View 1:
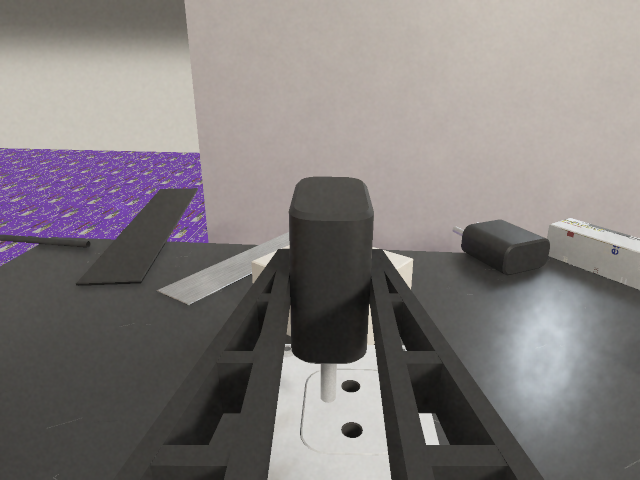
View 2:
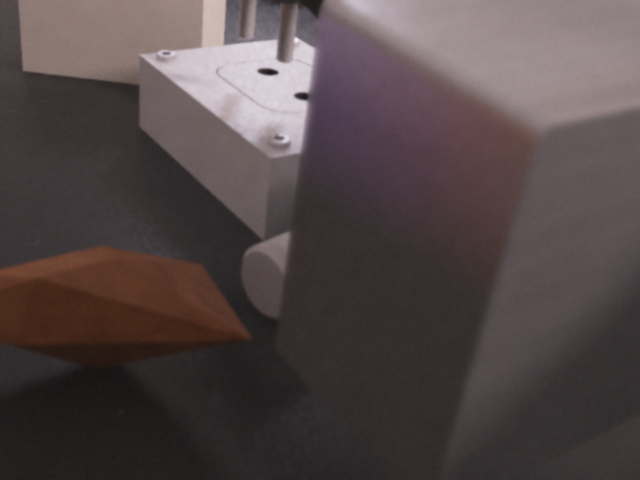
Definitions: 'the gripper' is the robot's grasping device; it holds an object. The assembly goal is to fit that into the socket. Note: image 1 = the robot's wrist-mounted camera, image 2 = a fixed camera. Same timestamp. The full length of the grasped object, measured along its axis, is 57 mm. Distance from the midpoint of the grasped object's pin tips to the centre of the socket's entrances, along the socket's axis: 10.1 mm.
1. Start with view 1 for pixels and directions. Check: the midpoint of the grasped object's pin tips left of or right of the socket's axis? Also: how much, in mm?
Left, 7.1 mm

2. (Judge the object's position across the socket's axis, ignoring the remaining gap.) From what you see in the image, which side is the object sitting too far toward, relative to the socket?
The left

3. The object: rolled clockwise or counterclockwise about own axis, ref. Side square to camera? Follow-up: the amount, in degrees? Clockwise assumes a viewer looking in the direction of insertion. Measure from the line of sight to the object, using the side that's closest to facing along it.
0 degrees

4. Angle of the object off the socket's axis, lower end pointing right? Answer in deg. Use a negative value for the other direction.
-1

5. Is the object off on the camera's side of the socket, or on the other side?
the other side

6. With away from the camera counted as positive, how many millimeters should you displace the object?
-0.9 mm

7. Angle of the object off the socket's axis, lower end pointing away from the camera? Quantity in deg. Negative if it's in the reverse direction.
0
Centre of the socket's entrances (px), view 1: (351, 406)
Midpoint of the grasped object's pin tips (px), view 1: (328, 377)
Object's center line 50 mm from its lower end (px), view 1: (331, 218)
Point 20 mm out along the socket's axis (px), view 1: (352, 351)
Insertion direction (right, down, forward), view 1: [-0.01, 0.93, 0.37]
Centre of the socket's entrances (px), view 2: (286, 83)
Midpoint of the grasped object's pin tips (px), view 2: (264, 49)
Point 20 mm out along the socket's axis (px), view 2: (292, 11)
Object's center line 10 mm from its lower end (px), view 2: (267, 11)
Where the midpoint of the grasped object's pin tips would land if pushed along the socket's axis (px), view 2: (261, 85)
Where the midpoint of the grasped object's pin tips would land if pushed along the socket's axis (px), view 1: (328, 404)
